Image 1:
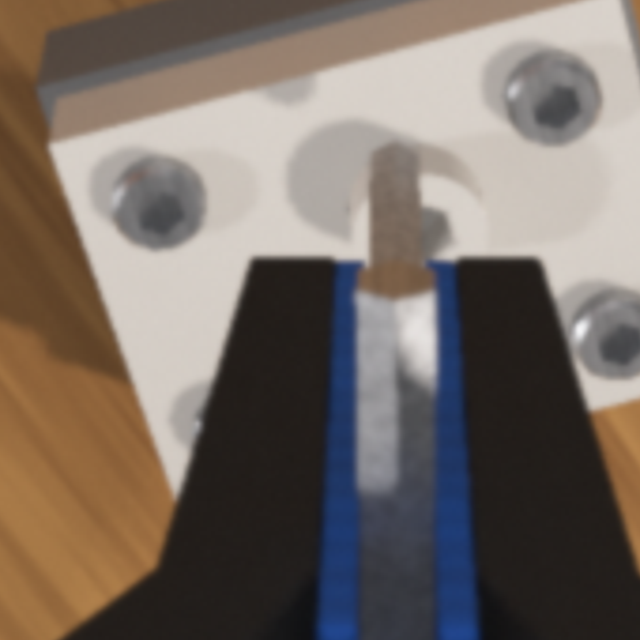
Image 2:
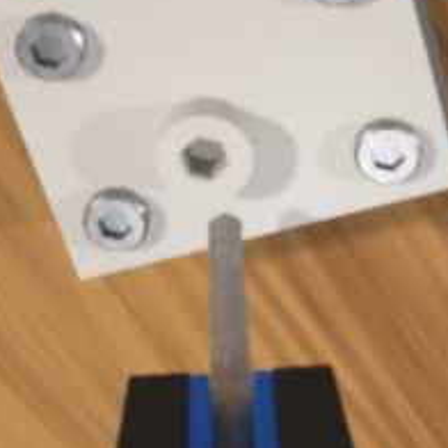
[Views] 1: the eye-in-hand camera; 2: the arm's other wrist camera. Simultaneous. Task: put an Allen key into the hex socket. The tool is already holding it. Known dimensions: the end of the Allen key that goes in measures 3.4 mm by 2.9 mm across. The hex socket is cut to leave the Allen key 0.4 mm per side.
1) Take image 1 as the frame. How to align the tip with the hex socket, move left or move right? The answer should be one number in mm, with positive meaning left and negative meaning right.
-0.9

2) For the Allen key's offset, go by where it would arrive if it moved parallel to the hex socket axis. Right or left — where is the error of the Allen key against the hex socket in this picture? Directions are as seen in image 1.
Left

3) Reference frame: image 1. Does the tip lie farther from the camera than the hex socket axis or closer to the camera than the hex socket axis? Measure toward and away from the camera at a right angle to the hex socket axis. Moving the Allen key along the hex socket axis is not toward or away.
closer

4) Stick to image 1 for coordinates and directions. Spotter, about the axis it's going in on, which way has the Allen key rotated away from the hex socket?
Clockwise

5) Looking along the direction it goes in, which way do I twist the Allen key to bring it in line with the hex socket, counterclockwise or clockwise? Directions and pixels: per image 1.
Twist it 15° counterclockwise.

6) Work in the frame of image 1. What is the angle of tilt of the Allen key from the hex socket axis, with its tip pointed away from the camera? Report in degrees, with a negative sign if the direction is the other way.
5

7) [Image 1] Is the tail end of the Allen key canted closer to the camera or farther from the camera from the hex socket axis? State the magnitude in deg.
closer, 5 degrees

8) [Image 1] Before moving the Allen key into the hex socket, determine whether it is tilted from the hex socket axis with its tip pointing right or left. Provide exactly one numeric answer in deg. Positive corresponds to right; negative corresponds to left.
3

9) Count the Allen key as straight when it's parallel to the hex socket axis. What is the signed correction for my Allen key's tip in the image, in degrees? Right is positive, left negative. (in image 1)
-3°
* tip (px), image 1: x=395, y=164
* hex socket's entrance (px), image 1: x=420, y=235
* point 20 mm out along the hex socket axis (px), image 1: x=451, y=431
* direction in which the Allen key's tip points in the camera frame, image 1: [0.04, -0.24, 0.97]
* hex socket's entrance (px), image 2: x=204, y=159
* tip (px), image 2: x=224, y=227
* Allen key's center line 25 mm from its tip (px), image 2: x=233, y=424
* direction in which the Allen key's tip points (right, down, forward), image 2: [-0.08, -0.45, 0.89]
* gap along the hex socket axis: 1.6 mm
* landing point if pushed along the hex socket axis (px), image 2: x=225, y=218
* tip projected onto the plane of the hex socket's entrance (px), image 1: x=393, y=152
